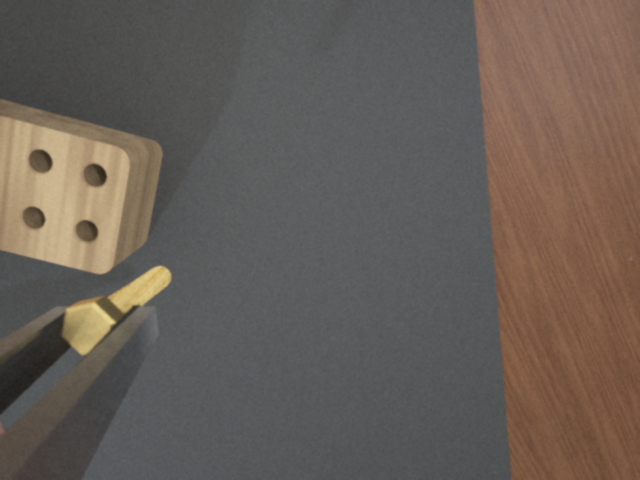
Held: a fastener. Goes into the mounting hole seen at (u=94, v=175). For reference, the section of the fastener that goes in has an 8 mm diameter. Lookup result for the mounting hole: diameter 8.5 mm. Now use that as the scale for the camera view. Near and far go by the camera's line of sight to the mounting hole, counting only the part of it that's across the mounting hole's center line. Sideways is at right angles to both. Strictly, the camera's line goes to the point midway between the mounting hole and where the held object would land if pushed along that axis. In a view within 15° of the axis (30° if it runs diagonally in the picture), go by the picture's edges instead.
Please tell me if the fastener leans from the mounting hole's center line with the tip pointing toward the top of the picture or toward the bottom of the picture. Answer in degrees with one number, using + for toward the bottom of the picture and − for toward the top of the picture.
5

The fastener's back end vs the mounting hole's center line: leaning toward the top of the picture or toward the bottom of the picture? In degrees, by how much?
Up, 5°

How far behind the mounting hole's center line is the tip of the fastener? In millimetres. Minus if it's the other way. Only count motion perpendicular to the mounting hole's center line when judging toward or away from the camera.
-3.5
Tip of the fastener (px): [160, 276]
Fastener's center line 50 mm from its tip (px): [98, 321]
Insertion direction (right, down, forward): [0.00, -0.26, 0.97]
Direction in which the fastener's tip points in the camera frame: [0.00, -0.16, 0.99]
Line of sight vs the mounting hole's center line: 26°
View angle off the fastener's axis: 23°
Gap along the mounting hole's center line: 10.9 mm
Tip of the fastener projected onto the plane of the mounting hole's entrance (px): [169, 266]
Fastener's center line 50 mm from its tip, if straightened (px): [100, 340]
